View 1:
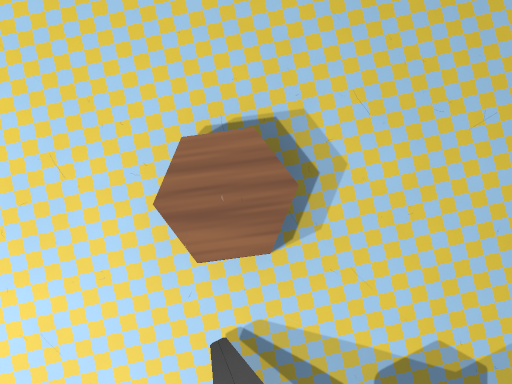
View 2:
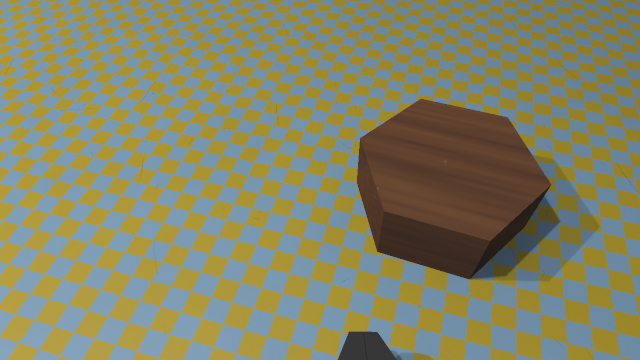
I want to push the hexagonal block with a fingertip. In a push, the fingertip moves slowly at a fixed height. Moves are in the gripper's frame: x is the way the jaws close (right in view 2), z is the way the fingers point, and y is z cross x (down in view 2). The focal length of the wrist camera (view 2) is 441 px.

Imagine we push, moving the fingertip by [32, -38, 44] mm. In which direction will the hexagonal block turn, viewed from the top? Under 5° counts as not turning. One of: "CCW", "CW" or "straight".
straight
